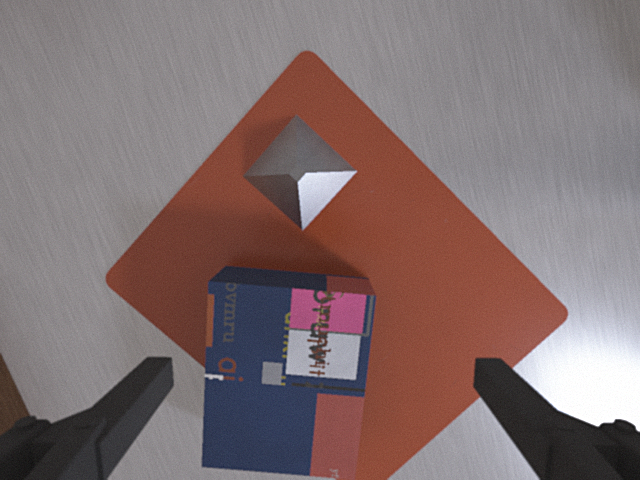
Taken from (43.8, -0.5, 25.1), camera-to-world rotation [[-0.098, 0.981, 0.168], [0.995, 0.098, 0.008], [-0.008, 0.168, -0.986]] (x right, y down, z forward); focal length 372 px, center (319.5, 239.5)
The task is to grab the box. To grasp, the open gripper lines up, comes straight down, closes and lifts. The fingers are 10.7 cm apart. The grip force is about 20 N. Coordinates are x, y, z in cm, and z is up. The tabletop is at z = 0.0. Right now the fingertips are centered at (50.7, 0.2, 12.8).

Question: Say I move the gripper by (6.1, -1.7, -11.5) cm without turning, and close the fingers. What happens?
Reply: It's held firmly, and lifts cleanly.

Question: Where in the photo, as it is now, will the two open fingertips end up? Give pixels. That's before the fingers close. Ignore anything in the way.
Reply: (211, 364) and (367, 365)

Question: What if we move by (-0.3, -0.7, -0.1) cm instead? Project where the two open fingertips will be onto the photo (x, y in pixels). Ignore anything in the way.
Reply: (154, 360) and (455, 361)

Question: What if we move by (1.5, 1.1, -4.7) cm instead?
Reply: (233, 352) and (453, 352)

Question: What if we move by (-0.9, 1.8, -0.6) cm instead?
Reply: (229, 344) and (519, 345)

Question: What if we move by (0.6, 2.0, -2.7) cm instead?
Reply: (243, 356) and (491, 357)

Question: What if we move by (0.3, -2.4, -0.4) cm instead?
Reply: (111, 367) and (403, 368)

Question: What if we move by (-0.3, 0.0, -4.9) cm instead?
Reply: (213, 313) and (434, 314)
